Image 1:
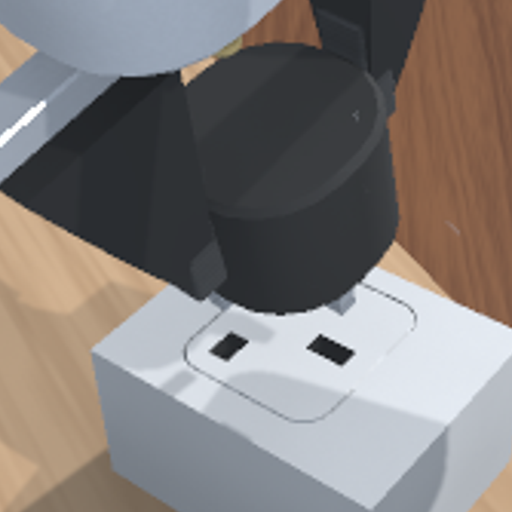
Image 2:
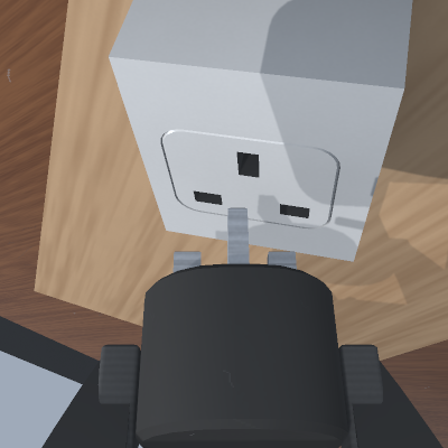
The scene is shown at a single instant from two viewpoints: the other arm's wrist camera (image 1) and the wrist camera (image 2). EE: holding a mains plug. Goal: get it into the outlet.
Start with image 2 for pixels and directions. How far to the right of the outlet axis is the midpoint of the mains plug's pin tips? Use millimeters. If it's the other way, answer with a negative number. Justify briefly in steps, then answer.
Tip at x=235, y=234, outlet at x=249, y=183
Gap along the axis ≈ 14.3 mm
Pushed straight in, it lands at x=248, y=181
Its miss has a component of 1.5 px to the left
Scale that way ≈ 4.27 px/mm
Offset = 1.5 / 4.27 = 0.4 mm
Final answer: -0.4
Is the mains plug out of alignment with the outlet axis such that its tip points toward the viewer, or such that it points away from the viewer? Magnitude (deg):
3 deg away
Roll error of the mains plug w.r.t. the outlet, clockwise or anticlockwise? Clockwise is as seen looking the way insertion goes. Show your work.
Across its tip, its midline runs from x=172, y=234 to x=299, y=234
Matched to the outlet, that would run from x=172, y=236 to x=299, y=231
So it's rolled about 5° clockwise
Final answer: clockwise
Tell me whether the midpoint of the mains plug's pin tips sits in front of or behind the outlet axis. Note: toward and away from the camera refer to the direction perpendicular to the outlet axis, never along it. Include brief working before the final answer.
Image 2: tip at x=235, y=234, outlet at x=249, y=183
Image 1: tip at x=303, y=282, outlet at x=300, y=334
Let g be the gap along the axis, d the offset away from image 2's camera, and s the offset to the right in image 2
s ≈ -0.4 mm
In image 2 it looks 11.6 mm out along the axis: 0.84 g + 0.54 d = 11.6
In image 1 it looks 0.8 mm across the axis (right is positive): -0.68 d - 0.73 s = 0.8
Solving: g = 14.3 mm, d = -0.7 mm
Final answer: in front
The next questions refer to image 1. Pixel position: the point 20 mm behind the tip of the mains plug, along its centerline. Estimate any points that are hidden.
x=287, y=216
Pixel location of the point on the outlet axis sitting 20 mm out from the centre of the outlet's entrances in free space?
x=298, y=258
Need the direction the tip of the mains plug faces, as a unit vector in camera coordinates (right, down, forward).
[0.20, 0.56, 0.80]
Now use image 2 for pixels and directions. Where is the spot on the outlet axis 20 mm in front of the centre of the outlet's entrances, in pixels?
x=231, y=258
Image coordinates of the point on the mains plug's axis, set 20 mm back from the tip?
x=237, y=319
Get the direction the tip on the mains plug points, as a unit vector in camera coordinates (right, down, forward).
[0.00, -0.86, 0.51]
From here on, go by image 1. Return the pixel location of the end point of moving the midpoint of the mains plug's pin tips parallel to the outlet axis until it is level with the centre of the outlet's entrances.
x=304, y=336
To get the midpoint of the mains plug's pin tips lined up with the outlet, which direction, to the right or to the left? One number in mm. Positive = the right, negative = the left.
-0.8
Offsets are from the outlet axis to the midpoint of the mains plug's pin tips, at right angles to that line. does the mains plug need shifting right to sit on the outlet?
no
